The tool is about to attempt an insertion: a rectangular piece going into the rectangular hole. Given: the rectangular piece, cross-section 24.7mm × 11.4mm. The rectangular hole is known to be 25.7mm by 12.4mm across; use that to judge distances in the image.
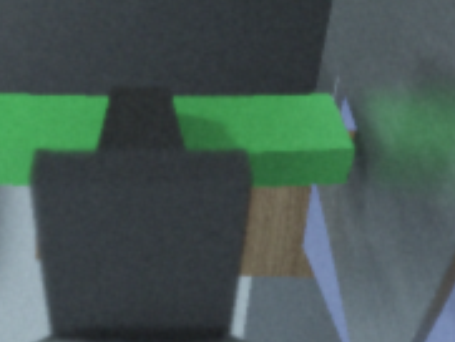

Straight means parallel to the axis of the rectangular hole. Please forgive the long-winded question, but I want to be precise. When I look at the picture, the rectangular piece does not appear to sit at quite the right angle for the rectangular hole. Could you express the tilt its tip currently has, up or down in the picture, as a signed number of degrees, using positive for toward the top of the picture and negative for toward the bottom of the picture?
+4°
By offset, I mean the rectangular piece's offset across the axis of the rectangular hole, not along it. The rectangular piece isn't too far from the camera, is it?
No, it isn't.
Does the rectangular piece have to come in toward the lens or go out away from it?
out
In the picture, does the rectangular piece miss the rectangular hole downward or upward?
It misses downward in the picture.
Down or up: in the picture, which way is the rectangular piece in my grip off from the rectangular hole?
down
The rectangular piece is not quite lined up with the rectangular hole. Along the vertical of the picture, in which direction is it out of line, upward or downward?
Downward
